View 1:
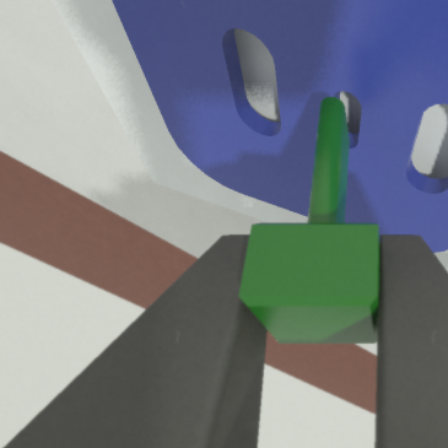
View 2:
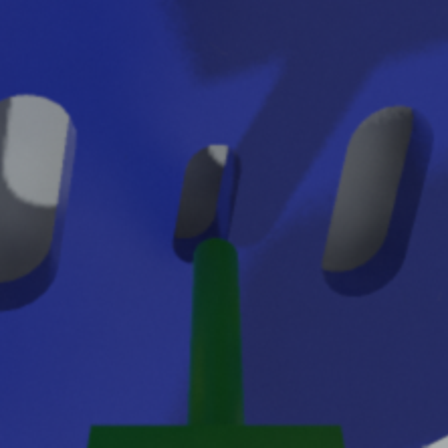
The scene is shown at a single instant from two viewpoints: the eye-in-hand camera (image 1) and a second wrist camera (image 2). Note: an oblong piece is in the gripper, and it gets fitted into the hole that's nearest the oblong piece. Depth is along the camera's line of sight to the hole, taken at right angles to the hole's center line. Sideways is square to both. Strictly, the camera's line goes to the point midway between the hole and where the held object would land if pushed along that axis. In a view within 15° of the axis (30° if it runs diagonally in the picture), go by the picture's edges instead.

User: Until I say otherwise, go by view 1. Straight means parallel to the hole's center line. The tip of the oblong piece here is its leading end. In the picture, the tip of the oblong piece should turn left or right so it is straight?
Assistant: right
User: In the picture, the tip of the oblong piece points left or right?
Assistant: left
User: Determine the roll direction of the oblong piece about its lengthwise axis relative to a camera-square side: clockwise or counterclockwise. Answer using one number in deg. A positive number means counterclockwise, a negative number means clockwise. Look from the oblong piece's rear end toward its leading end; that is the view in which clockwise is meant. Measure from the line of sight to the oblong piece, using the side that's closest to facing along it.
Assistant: 11
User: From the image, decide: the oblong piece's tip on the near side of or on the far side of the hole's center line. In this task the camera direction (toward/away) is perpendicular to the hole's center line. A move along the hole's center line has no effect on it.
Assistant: Near side
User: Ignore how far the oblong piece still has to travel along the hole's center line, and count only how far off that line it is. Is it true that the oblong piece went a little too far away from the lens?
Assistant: No
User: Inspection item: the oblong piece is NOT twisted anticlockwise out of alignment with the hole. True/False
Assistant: False
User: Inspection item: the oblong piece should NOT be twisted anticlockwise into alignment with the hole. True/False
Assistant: True
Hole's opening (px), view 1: (345, 122)
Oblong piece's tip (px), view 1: (335, 124)
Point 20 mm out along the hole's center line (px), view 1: (311, 188)
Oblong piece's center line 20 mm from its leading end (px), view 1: (328, 207)
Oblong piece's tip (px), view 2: (215, 291)
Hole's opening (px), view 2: (207, 205)
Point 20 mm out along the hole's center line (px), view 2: (267, 321)
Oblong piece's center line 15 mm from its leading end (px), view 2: (215, 390)
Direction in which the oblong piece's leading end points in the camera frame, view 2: [0.00, -0.27, 0.96]
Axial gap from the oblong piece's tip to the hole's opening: 0.008 m
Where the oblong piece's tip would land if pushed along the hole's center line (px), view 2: (196, 250)
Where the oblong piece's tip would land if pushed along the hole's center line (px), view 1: (348, 100)
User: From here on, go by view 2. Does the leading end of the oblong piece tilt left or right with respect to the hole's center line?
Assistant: Right
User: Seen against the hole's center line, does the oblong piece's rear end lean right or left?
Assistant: Left
